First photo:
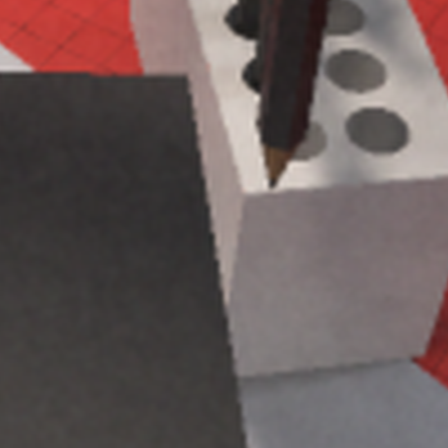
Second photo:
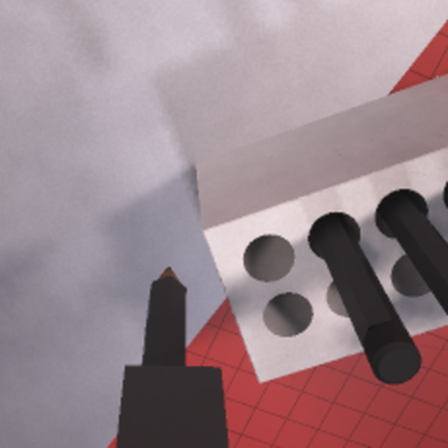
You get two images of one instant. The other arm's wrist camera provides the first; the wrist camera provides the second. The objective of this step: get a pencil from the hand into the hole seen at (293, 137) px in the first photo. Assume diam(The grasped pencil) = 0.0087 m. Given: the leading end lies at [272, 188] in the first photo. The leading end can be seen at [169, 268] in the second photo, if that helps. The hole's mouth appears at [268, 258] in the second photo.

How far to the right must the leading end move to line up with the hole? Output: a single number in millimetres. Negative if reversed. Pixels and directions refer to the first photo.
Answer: 2
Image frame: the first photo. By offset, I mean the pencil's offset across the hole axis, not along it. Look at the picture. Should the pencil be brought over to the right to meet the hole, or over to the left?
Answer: right
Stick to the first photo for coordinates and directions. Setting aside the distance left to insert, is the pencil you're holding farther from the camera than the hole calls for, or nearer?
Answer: Nearer
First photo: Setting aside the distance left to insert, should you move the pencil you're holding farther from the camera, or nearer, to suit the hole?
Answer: Farther
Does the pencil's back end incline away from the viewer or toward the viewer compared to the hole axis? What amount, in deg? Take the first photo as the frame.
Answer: Toward, 1.3 degrees
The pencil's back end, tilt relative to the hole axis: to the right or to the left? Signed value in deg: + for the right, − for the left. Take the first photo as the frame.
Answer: -0.3
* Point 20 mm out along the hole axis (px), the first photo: [307, 58]
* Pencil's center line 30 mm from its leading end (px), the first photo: [292, 61]
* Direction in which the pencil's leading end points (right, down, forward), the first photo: [-0.02, 0.64, 0.77]
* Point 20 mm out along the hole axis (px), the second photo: [278, 293]
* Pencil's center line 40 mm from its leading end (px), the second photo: [163, 353]
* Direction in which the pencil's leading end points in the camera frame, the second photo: [0.02, -0.44, 0.90]
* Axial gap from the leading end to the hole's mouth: 11 mm
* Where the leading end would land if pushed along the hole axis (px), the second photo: [169, 249]
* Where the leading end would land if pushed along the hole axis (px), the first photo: [264, 231]
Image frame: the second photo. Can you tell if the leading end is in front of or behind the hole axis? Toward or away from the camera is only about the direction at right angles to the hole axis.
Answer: In front
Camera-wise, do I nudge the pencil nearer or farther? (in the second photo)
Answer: farther
